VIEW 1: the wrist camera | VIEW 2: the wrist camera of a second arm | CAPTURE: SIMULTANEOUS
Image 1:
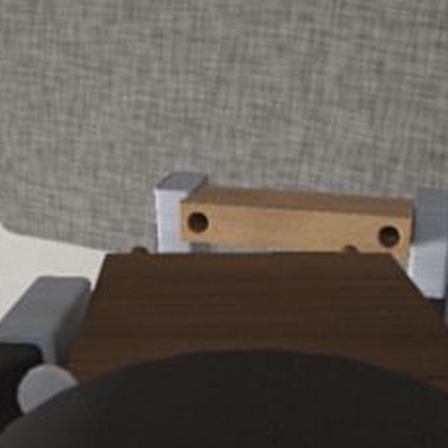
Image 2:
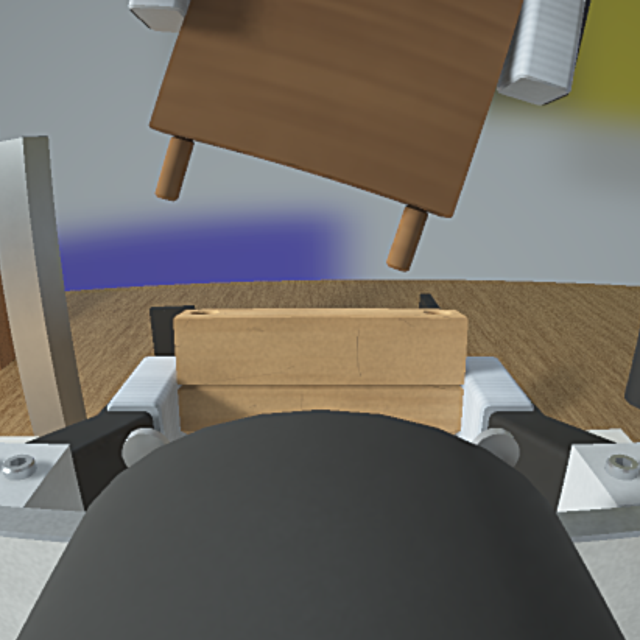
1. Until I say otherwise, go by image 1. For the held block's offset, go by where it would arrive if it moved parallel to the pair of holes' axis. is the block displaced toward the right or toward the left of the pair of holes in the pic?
toward the left

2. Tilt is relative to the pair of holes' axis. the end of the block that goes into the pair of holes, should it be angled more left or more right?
right

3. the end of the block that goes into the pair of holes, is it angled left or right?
left

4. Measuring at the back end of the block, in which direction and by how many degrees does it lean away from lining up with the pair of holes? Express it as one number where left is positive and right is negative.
-18°

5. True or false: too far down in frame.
True

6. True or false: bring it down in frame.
False

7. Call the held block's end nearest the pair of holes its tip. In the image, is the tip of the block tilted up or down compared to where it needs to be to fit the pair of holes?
up

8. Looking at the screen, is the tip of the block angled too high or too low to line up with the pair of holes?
Too high
